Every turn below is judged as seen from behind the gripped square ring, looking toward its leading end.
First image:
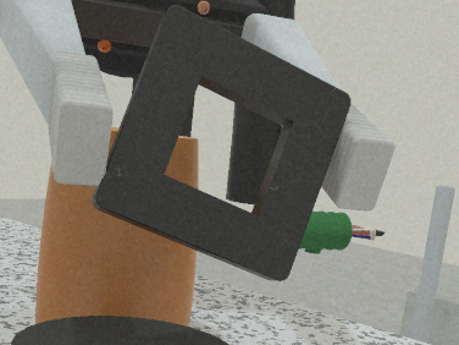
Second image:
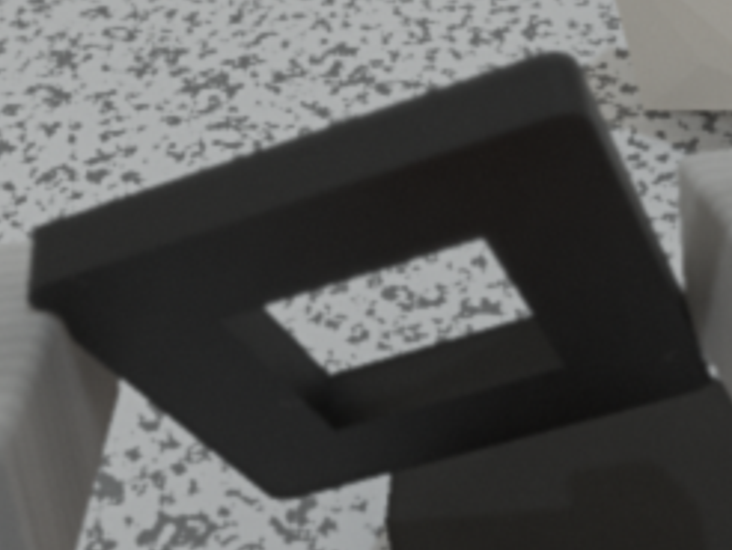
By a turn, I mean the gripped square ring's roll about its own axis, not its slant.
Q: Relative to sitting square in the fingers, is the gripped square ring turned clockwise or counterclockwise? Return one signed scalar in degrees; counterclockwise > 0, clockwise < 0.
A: 18.1
